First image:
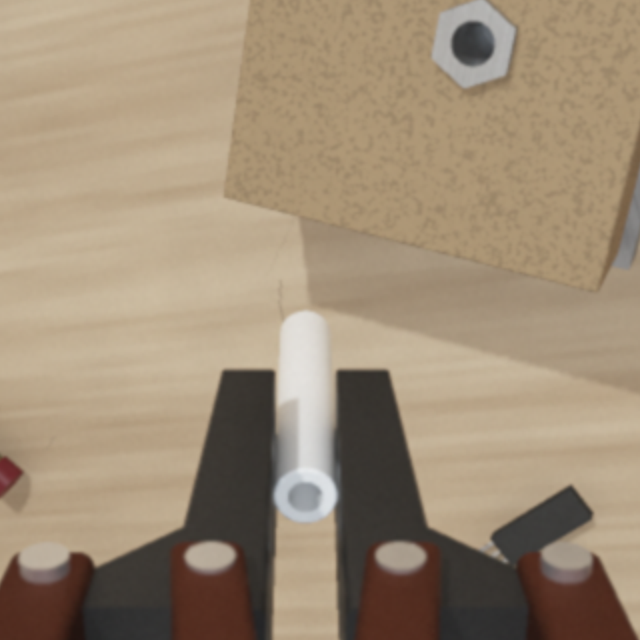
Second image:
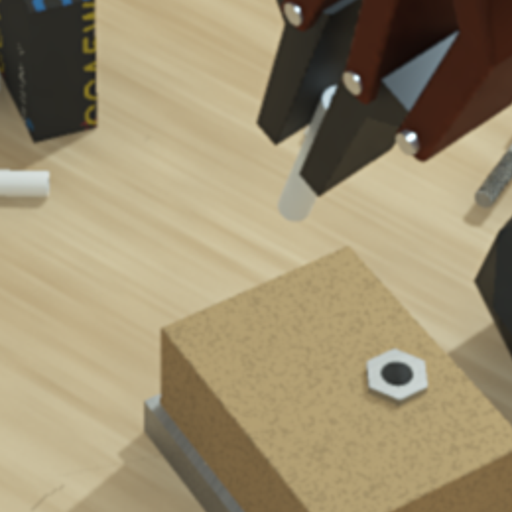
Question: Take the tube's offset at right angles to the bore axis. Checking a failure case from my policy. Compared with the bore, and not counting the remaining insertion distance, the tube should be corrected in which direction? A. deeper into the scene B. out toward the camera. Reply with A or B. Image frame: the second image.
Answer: A
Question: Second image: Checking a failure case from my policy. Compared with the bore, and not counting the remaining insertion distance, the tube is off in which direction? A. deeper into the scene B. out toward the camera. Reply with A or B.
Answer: B
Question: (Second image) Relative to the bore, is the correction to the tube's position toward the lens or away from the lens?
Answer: Away from the lens
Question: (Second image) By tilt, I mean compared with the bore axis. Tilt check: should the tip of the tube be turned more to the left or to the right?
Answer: right
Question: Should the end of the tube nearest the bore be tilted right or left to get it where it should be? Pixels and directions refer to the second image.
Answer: right
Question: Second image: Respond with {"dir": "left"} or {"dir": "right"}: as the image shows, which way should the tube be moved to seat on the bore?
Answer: {"dir": "right"}
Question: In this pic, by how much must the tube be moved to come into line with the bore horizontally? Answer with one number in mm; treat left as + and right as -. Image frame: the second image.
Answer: -27 mm
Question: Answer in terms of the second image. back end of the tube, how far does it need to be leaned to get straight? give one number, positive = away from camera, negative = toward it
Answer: +17°
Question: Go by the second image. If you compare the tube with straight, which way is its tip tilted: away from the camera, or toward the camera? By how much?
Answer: Away from the camera, 17 degrees
